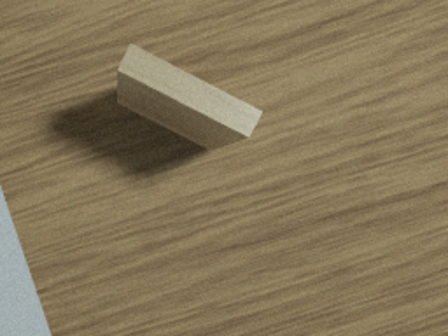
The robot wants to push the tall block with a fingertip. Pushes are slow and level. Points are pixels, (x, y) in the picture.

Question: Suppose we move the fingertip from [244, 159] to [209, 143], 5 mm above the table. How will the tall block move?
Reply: It slides along with almost no turn.
